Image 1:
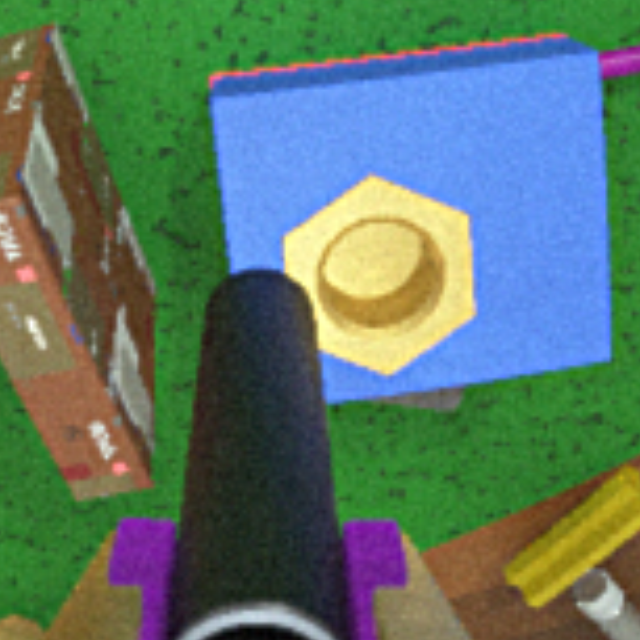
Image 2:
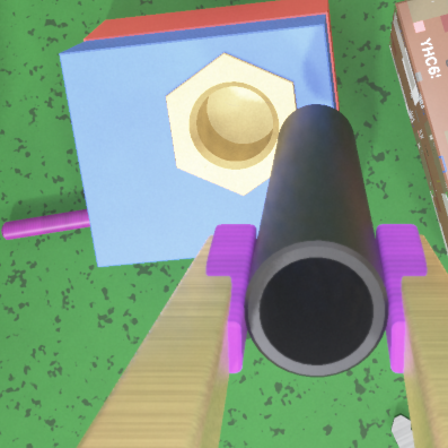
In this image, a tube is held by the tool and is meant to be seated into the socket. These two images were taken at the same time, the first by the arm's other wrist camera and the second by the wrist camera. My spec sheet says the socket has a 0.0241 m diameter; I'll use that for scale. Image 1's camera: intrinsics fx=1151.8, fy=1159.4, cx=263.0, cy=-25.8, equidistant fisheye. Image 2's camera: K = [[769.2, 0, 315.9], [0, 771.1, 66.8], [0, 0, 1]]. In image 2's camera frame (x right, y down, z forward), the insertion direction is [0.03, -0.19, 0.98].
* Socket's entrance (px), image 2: (233, 126)
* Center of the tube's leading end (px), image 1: (260, 319)
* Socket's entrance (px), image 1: (381, 279)
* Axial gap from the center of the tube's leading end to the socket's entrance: 19.6 mm
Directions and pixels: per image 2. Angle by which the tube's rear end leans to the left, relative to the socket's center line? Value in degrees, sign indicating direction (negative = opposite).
-1
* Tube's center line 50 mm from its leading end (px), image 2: (316, 198)
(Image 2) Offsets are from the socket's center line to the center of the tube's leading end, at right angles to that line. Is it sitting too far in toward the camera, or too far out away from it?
Too far in toward the camera
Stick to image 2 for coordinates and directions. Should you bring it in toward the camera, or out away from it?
Out away from it
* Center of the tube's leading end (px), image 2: (316, 141)
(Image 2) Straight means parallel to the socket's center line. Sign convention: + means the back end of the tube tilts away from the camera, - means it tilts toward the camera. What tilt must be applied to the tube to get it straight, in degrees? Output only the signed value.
+3
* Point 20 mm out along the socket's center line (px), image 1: (394, 313)
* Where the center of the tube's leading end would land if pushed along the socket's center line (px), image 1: (257, 284)
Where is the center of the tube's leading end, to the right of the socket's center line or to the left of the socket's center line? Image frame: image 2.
Right
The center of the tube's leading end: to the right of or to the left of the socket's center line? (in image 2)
Right
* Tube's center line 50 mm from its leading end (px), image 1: (259, 448)
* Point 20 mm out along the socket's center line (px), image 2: (224, 144)
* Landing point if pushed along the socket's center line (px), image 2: (318, 123)
